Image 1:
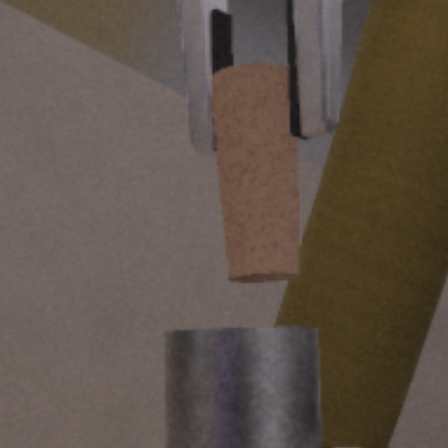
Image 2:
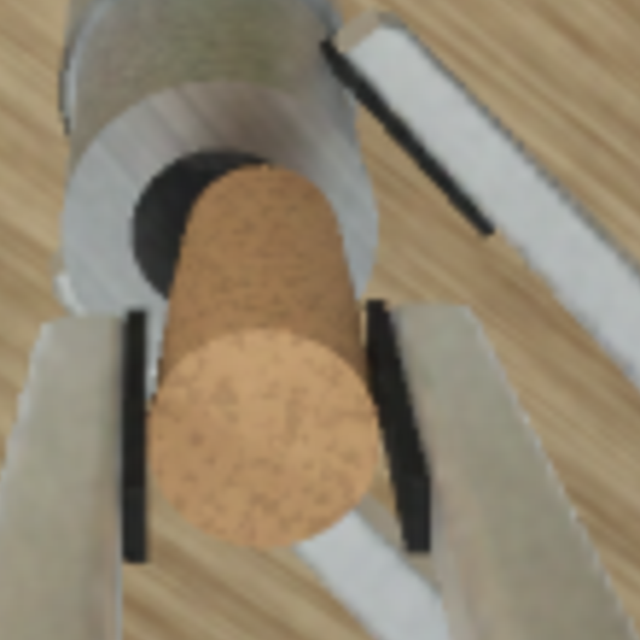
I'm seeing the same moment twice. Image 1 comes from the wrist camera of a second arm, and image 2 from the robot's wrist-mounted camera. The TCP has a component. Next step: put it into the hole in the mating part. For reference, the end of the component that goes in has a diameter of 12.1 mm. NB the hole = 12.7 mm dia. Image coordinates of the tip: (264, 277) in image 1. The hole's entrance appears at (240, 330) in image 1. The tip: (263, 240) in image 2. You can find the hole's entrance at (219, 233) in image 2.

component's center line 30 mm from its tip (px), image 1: (253, 83)
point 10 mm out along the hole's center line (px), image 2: (223, 288)
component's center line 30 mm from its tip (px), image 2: (262, 432)
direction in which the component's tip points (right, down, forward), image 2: [0.03, -0.21, 0.98]
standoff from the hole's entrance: 7.7 mm
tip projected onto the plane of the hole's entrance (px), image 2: (258, 200)
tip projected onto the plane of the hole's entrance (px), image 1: (265, 329)
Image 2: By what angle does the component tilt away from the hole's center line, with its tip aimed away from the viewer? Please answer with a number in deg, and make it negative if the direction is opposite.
1
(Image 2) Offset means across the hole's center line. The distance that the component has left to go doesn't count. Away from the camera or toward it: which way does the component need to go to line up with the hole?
away
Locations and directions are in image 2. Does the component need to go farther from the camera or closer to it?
Farther from the camera, by 2.2 mm.
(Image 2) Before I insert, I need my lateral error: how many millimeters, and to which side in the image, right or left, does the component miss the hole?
3.0 mm, right
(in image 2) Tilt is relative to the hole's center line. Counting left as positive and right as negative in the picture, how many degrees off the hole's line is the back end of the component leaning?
3°
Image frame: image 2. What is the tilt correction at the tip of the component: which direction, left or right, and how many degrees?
Left, 3°
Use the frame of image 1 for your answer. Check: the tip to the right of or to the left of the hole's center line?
right
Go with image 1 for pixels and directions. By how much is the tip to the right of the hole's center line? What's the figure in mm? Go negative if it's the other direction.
3.7
